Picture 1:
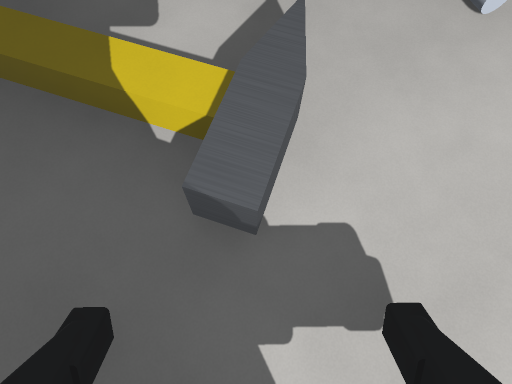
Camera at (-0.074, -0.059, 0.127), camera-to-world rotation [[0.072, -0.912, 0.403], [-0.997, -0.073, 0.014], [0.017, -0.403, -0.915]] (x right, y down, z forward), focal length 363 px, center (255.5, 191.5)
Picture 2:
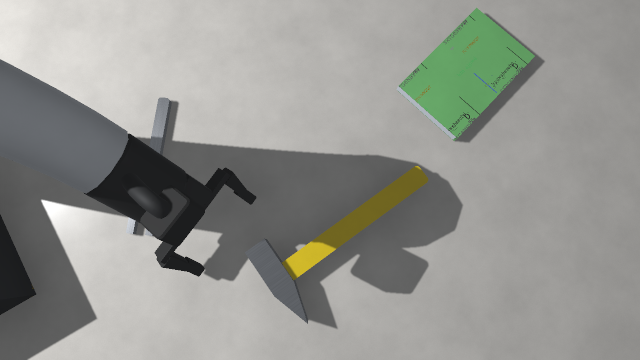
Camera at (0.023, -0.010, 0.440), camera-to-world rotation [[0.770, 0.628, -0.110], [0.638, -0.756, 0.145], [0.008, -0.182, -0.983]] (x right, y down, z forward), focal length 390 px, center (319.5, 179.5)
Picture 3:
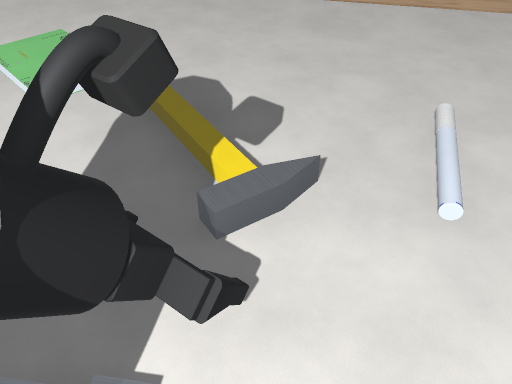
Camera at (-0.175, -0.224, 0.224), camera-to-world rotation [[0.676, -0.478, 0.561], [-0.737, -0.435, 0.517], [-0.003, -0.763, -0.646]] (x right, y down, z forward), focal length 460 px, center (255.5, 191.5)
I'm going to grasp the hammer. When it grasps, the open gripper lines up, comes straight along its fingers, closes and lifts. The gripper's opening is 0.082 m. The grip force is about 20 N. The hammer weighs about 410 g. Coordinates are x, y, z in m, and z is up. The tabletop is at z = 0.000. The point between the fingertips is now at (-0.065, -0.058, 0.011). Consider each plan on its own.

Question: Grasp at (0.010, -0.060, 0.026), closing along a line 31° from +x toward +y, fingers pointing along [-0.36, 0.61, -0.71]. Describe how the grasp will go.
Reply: It slips out of the fingers as they lift.

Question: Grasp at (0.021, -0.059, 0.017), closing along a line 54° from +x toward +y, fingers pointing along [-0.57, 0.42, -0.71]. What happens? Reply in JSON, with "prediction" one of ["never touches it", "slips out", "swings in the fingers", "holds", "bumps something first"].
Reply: {"prediction": "holds"}

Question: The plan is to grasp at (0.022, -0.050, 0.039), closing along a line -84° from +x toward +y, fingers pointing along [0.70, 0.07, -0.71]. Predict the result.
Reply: The fingers miss it, and close on air.

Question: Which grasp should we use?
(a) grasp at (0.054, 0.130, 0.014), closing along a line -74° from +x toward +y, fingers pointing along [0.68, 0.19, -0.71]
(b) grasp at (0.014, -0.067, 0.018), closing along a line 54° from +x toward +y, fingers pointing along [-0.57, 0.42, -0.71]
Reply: (b)

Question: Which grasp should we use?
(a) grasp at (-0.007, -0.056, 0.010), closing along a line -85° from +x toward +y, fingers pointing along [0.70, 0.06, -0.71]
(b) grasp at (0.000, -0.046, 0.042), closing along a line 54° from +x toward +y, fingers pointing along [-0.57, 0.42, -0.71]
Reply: (a)
